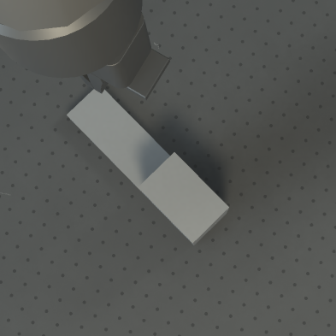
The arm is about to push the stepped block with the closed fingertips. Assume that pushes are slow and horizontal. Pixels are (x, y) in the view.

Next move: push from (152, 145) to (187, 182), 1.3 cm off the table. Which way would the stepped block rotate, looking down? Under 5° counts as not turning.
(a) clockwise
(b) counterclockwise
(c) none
a
